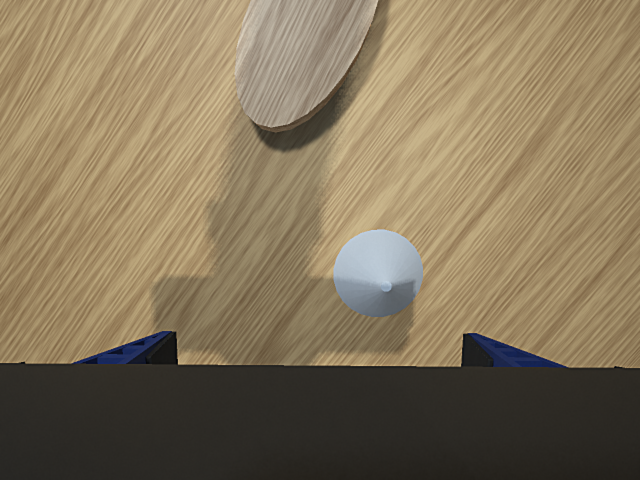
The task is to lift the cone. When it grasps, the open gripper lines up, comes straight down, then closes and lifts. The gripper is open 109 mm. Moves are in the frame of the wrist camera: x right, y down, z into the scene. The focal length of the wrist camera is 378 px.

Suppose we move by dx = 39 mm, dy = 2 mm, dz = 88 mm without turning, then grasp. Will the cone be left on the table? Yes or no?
Yes

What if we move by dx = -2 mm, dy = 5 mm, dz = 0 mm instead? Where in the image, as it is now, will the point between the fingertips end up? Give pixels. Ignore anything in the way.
(314, 361)

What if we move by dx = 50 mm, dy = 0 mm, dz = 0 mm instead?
(450, 348)

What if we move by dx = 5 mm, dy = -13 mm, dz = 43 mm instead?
(330, 298)

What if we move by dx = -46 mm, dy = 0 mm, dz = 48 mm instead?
(229, 321)
